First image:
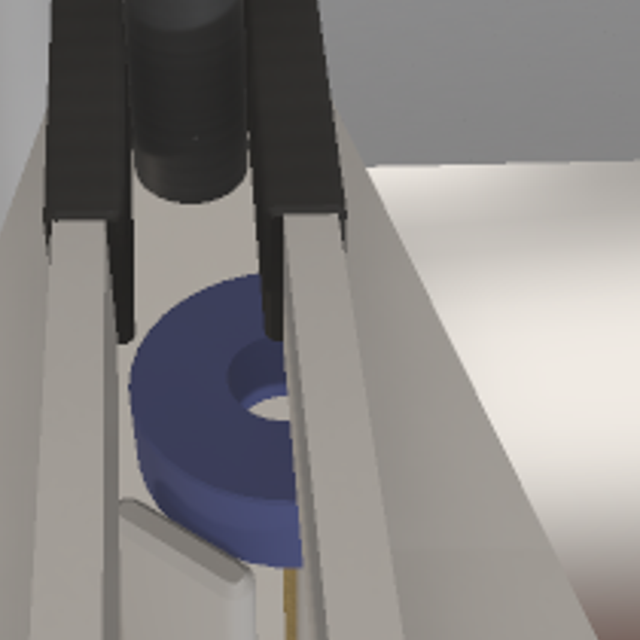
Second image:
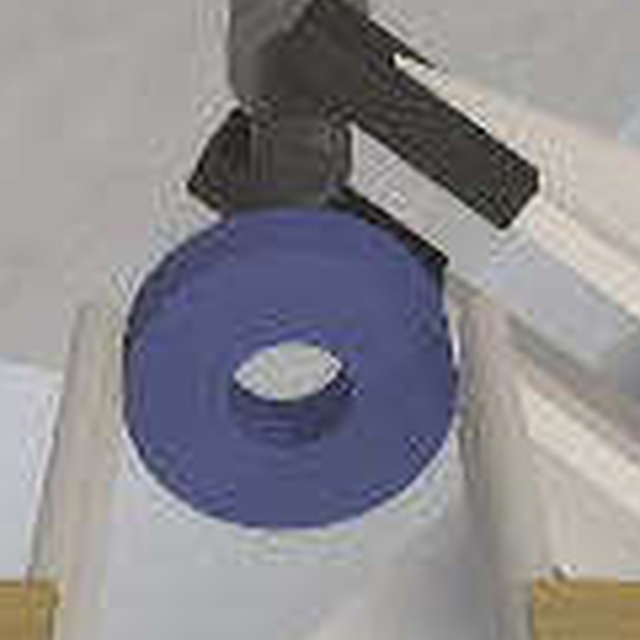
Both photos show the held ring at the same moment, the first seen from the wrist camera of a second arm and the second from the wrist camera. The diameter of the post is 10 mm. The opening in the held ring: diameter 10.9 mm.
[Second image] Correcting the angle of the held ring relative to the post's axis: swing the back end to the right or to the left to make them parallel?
left
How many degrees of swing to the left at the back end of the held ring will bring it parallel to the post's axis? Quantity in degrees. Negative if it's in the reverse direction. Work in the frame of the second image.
3
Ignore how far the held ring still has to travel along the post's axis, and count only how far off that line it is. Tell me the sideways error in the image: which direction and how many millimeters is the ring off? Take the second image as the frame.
Left, 1.6 mm
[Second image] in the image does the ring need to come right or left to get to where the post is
right
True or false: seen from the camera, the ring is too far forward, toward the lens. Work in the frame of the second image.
False
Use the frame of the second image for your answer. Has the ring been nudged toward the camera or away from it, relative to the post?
Away from it
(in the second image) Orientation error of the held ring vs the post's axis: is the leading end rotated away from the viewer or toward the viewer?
toward
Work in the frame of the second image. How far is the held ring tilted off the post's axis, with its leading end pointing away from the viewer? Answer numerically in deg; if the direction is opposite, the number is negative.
-6
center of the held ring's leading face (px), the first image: (285, 376)
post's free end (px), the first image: (191, 180)
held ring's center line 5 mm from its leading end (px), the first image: (288, 416)
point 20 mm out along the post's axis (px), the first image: (199, 336)
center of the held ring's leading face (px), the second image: (285, 349)
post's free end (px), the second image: (301, 171)
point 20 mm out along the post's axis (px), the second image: (302, 256)
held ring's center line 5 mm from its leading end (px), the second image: (288, 379)
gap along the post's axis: 21.6 mm
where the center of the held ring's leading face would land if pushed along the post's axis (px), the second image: (285, 251)
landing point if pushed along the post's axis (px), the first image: (283, 206)
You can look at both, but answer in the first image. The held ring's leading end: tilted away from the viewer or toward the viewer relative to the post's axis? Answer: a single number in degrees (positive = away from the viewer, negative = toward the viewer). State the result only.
6
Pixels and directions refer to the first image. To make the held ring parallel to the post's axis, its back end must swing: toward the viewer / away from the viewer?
away
